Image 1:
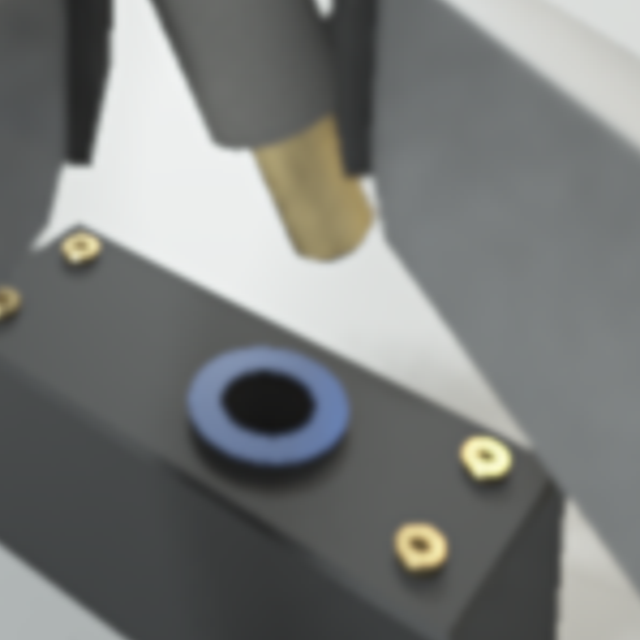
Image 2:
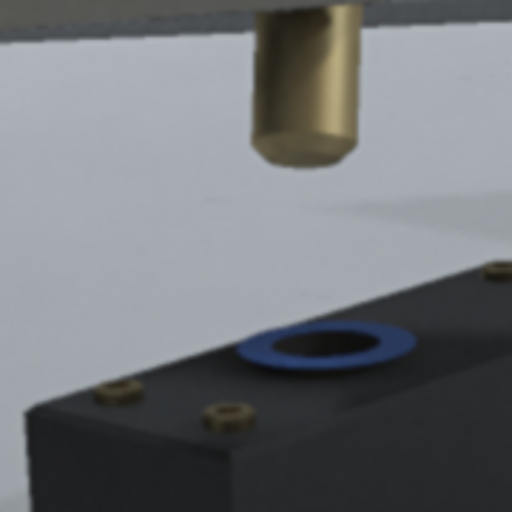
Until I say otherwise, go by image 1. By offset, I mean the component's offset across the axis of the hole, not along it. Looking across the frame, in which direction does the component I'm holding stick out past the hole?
To the right.

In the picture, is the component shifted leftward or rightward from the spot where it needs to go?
It's shifted rightward.

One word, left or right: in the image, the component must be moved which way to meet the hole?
left

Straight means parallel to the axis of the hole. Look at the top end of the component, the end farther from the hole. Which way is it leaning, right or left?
Left
